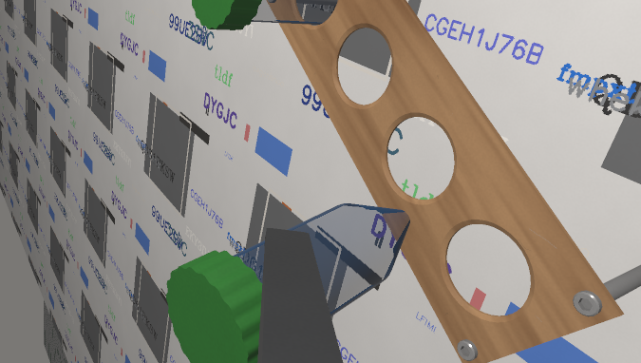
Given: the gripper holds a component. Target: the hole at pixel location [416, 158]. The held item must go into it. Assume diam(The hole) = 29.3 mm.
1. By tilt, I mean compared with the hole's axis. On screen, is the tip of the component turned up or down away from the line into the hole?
up
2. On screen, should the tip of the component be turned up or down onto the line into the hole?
down
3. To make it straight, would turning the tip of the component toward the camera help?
Yes
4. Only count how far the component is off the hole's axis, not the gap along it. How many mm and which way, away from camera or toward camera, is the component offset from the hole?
10.9 mm away from the camera.
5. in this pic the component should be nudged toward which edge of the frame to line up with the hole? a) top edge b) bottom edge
a
